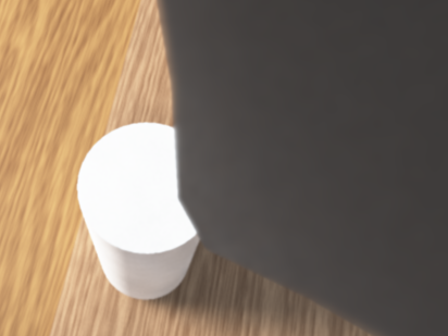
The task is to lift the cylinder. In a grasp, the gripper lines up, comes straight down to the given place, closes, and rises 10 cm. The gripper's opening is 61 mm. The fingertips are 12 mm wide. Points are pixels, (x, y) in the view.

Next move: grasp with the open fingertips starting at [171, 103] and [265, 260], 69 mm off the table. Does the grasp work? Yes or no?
No
